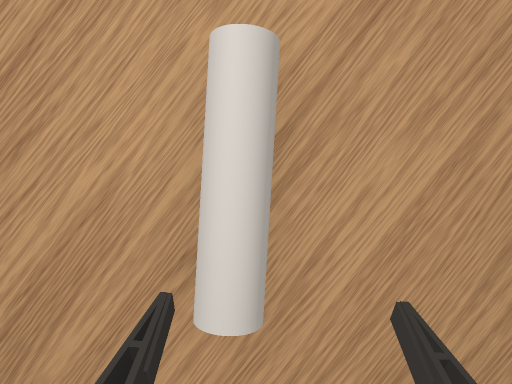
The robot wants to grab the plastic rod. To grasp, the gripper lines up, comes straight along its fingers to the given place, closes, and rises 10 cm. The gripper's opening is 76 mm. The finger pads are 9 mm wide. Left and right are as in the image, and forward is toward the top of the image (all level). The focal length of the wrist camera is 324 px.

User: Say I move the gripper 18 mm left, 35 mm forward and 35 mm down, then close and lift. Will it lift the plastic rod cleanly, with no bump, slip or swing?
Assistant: No
